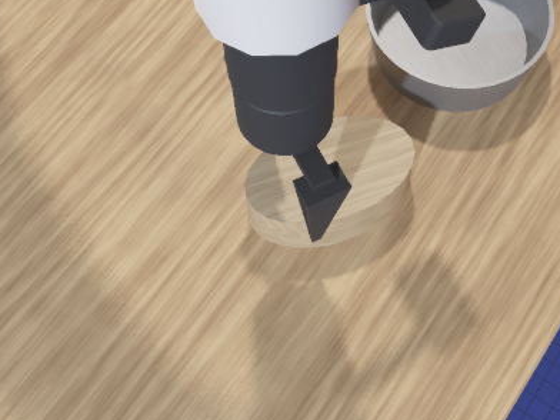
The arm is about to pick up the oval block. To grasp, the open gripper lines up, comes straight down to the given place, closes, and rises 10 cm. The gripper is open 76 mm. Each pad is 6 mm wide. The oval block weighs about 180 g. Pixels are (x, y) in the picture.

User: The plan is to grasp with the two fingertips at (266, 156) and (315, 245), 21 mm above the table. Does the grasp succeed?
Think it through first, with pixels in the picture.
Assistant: Way in: clear.
The fingers overlap it by 20 mm from their tips.
Width at the pads: 67 mm
Once gripped, the pads press on it about 15° from head-on.
Weight: about 180 g
Center of mass: (330, 181), 31 mm horizontally from the middle of where it's gripped
The pads can hold that.
Answer: Yes
